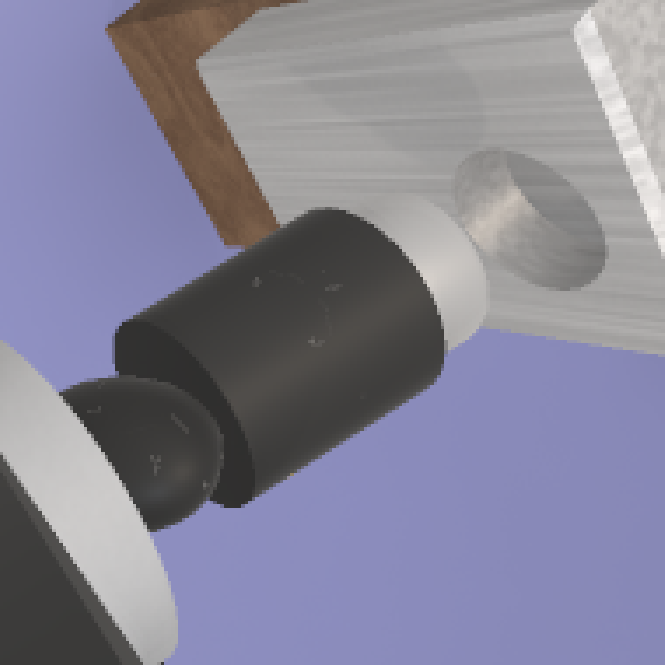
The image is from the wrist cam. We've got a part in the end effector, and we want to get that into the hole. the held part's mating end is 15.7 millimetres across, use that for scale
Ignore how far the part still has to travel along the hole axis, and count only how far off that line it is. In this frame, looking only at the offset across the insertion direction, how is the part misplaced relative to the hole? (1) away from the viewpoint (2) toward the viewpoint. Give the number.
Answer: 2
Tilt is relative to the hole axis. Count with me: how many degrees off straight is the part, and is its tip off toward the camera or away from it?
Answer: 4 degrees, away from the camera.
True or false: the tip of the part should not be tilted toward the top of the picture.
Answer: False
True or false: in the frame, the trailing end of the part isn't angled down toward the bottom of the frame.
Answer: True
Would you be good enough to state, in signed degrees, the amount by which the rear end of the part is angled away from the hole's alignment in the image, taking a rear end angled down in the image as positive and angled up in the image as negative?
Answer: -7°
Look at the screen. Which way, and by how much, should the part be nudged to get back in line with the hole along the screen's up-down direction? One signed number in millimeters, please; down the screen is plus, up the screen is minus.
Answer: +3.0 mm
